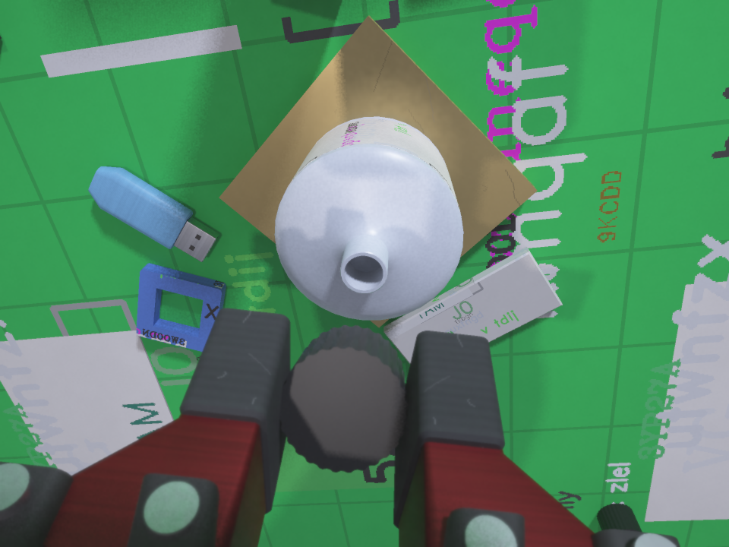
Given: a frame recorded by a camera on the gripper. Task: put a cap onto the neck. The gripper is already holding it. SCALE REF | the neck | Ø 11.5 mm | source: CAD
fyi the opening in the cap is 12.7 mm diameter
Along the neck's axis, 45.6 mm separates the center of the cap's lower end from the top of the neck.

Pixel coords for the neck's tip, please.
[363, 273]
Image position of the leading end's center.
[350, 378]
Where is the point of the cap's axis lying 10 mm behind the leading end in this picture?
[344, 400]
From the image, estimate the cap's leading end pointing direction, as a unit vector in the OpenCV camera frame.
[0.05, -0.10, 0.99]
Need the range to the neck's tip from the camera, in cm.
12.2 cm
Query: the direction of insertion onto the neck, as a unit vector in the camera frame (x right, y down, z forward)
[0.06, -0.47, 0.88]
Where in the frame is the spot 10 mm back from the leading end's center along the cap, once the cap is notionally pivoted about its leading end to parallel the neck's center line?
[344, 424]
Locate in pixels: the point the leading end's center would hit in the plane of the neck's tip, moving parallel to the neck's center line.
[367, 252]
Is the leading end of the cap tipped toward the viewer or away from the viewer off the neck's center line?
away
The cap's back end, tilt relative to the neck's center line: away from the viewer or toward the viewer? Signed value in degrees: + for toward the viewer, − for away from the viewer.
+22
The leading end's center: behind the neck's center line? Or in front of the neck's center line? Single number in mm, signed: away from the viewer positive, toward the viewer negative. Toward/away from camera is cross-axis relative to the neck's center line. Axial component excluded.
-5.5
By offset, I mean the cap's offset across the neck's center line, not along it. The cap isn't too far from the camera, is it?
No, it isn't.
